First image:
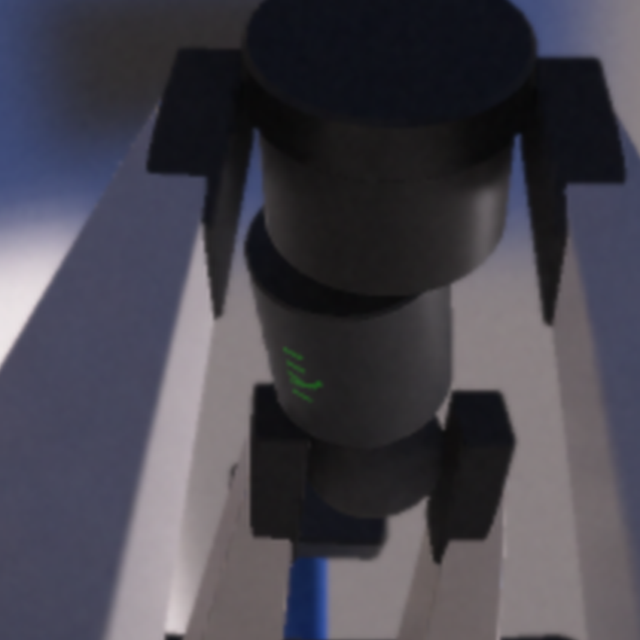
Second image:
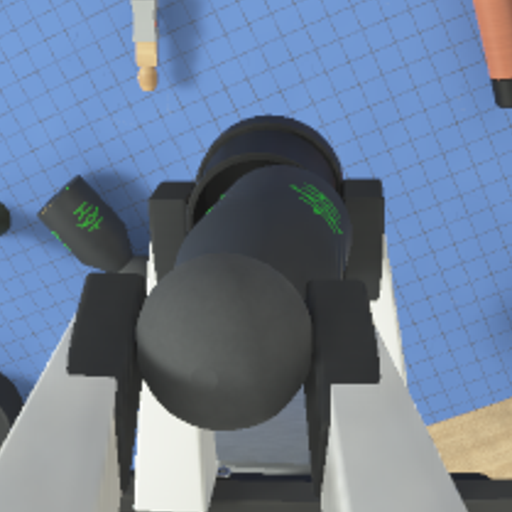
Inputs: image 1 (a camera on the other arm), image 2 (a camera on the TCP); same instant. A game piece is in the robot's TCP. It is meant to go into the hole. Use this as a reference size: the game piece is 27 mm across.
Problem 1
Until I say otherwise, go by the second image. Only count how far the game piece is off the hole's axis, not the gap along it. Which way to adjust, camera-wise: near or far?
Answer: Far.

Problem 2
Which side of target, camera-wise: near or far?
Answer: Near.

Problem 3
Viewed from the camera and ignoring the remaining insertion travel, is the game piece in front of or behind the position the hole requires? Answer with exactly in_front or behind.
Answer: in_front

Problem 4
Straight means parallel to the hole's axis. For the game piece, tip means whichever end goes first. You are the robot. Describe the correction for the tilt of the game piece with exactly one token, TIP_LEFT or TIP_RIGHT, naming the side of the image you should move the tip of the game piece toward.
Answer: TIP_LEFT

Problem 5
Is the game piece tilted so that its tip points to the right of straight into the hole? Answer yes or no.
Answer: yes

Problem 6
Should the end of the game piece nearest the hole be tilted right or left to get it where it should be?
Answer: left

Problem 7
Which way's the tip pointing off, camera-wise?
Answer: Away from the camera.

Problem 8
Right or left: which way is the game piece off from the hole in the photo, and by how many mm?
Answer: Right, 4.7 mm

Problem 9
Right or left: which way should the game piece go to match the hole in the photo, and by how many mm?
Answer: Left, 4.7 mm
